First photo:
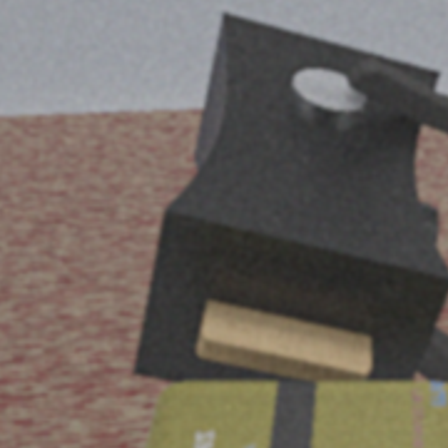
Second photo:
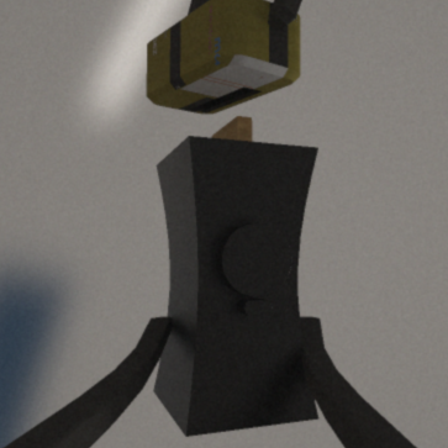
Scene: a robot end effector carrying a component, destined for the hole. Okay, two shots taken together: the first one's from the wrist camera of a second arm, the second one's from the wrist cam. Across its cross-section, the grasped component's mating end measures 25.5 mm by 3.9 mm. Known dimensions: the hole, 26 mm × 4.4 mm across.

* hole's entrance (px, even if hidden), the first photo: (281, 408)
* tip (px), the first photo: (283, 365)
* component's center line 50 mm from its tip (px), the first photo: (305, 183)
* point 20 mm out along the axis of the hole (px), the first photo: (292, 320)
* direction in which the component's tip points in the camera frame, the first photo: [0.00, 0.64, -0.77]
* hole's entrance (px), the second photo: (224, 101)
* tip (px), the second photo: (230, 127)
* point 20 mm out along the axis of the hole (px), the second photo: (223, 173)
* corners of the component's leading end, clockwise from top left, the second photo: (212, 135), (237, 115), (251, 117), (224, 136)
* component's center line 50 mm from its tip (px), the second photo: (229, 309)
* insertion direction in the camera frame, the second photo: [0.00, -1.00, 0.05]
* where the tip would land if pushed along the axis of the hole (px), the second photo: (230, 102)
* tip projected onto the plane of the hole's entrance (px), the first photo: (279, 397)
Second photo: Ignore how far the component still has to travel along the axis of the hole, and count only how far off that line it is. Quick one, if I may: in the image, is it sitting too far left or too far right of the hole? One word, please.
right
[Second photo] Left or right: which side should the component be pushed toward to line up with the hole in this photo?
left
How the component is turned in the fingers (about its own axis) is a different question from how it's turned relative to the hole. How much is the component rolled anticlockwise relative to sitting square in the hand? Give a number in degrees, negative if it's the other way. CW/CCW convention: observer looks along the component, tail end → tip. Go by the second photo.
-22
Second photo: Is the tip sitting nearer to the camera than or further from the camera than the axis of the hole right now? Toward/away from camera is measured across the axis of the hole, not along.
further
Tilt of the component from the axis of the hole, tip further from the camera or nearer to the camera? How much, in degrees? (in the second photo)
0°
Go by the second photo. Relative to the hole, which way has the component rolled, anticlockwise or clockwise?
anticlockwise
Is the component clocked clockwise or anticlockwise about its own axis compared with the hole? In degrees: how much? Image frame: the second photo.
anticlockwise, 17°
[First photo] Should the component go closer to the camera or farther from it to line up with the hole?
Farther
